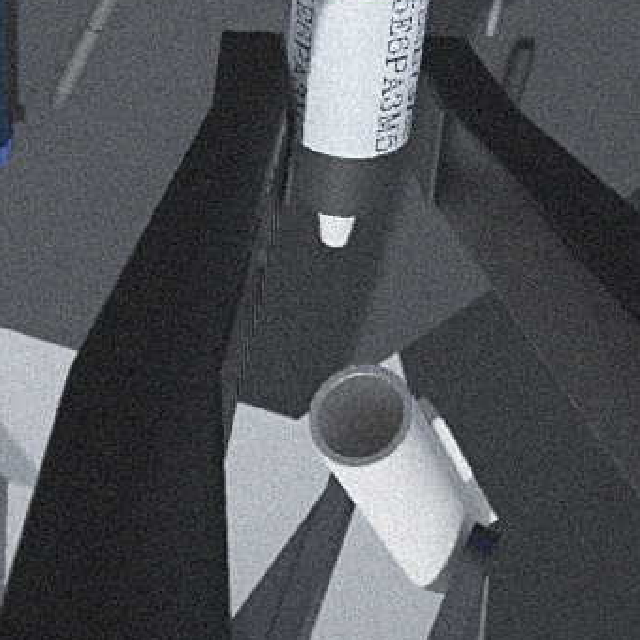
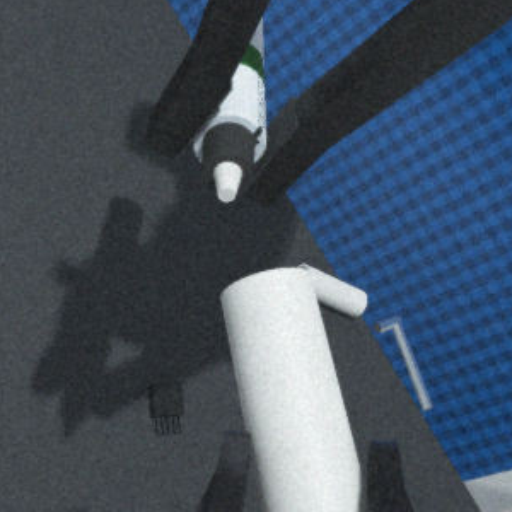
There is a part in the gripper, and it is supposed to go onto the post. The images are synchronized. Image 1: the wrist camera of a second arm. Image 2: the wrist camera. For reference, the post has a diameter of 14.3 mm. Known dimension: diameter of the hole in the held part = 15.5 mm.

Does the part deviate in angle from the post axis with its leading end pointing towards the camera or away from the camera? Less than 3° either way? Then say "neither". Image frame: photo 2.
Towards
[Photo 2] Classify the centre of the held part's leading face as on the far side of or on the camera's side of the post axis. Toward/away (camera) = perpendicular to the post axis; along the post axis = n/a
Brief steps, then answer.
Photo 2: leading end at (265, 285), post at (226, 195)
Photo 1: leading end at (359, 414), post at (334, 238)
Let g be the gap along the axis, d the offset away from photo 2's camera, and s the offset to the right in photo 2
s ≈ 8.9 mm
In photo 2 it looks 18.3 mm out along the axis: 0.63 g + 0.77 d - 0.03 s = 18.3
In photo 1 it looks 28.9 mm out along the axis: 0.81 g - 0.54 d + 0.23 s = 28.9
Solving: g = 31.9 mm, d = -1.9 mm
Answer: Camera's side
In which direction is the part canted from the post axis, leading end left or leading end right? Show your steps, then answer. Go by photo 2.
Leading end at (265, 285)
30 mm back along its center line: (300, 438)
If it were straight, that would be at (268, 413)
The difference has a component of 35.4 px right
At about 5.55 px/mm, that's 35.4 / 5.55 = 6.4 mm
Its rear end leans asin(6.4 / 30) = 12° that way, so its leading end points left
Answer: Left
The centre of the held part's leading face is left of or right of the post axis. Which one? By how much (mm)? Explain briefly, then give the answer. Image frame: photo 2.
Leading end at (265, 285), post at (226, 195)
Gap along the axis ≈ 31.8 mm
Pushed straight on, it lands at (263, 188)
Its miss has a component of 36.9 px right
Scale that way ≈ 4.13 px/mm
Offset = 36.9 / 4.13 = 8.9 mm
Answer: Right, 8.9 mm
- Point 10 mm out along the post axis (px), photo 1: (329, 286)
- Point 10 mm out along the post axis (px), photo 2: (225, 222)
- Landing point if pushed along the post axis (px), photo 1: (378, 264)
